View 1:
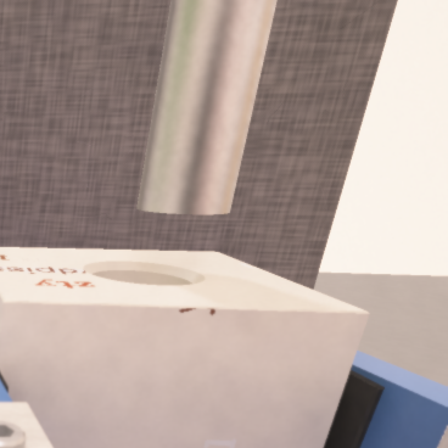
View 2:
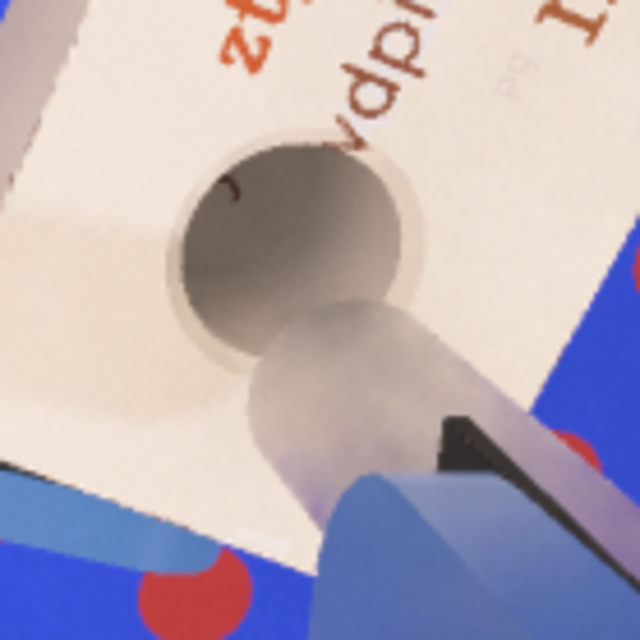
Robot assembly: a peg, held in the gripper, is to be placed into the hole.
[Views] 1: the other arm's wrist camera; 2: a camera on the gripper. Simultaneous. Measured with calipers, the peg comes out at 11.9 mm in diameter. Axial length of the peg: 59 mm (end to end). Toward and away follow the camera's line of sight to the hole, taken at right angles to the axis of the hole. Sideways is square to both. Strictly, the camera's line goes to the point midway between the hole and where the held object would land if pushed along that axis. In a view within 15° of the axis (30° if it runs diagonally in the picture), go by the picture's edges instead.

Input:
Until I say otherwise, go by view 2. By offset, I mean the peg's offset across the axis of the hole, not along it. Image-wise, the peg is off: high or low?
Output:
Low
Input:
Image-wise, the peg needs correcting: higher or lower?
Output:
Higher
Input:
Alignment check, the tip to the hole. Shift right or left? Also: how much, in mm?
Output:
left, 1.7 mm
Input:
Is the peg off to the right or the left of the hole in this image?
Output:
The right
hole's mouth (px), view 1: (141, 272)
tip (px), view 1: (181, 210)
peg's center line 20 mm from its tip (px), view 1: (212, 53)
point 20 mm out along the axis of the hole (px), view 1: (170, 121)
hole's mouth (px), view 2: (295, 258)
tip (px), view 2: (347, 397)
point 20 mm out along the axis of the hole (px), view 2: (389, 349)
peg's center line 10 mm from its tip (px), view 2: (399, 452)
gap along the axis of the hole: 8.3 mm
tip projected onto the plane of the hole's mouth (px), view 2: (311, 357)
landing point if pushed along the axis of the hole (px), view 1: (170, 267)
